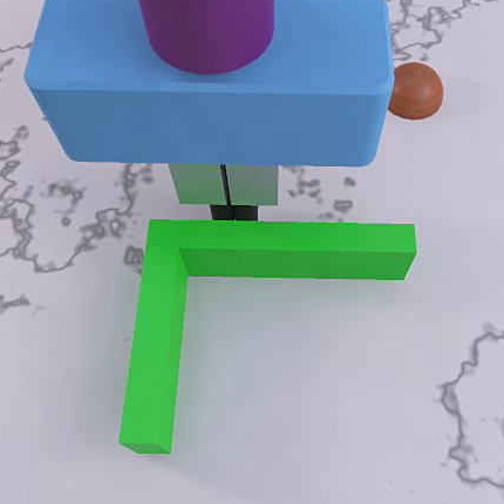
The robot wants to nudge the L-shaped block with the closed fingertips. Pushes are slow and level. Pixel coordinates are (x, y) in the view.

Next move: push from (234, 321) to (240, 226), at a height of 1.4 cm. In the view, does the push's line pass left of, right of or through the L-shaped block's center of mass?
Through it

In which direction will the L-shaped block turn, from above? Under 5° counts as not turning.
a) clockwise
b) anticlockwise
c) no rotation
c
